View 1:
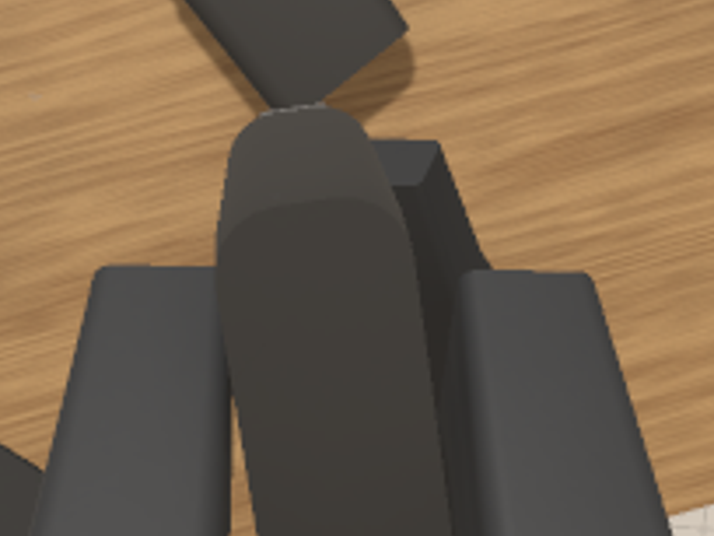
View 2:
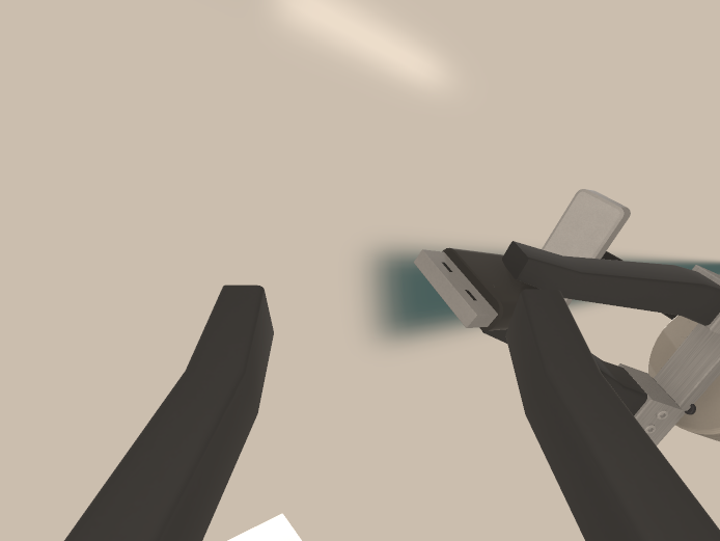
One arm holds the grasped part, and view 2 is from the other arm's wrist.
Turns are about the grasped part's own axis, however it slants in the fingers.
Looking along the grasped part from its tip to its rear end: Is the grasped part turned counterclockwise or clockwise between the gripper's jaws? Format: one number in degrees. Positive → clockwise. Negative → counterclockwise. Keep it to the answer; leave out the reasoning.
10
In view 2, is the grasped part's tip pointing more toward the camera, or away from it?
toward
